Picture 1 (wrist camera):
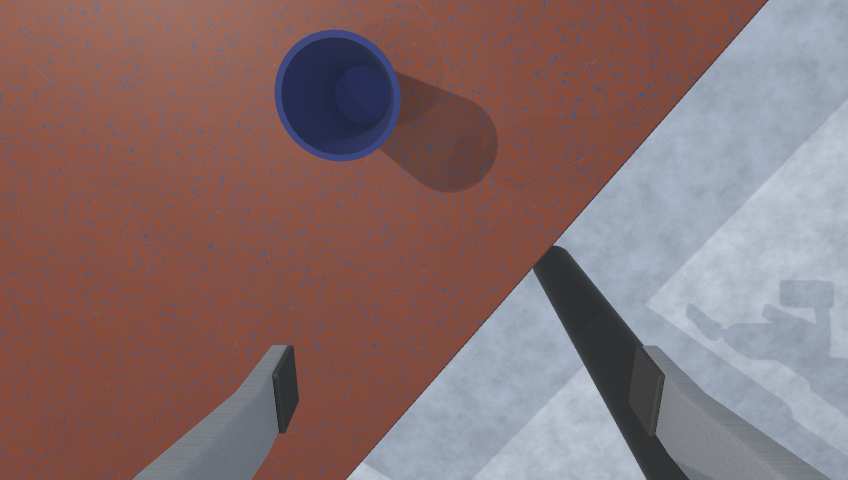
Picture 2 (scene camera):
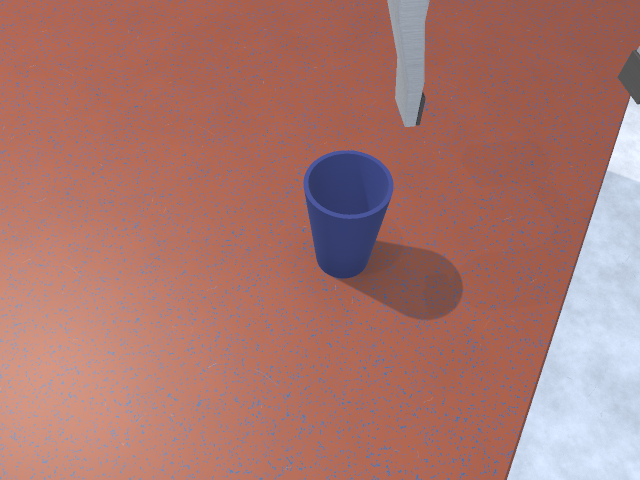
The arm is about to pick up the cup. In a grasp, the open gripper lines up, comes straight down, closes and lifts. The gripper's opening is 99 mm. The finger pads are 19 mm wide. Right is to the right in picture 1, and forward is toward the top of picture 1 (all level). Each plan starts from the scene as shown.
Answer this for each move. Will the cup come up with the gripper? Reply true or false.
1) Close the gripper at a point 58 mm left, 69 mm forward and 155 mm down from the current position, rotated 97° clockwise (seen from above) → true
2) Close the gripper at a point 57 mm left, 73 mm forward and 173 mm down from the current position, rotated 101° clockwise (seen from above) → true
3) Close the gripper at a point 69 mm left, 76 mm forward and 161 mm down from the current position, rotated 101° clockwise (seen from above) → true
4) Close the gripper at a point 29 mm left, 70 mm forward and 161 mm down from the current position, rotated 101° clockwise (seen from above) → false
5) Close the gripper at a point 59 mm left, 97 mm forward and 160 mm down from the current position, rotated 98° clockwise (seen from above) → false
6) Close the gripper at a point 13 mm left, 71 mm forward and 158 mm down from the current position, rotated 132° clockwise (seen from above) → false
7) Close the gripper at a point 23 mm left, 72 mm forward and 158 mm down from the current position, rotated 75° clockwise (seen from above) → false
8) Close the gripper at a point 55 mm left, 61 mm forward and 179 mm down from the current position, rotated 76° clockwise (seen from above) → true
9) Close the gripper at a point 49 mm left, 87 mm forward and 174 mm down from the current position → true
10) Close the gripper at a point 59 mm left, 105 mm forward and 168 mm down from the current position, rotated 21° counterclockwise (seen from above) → false
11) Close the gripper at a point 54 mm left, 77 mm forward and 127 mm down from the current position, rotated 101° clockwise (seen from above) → false
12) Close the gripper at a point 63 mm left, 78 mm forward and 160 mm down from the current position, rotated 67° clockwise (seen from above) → true
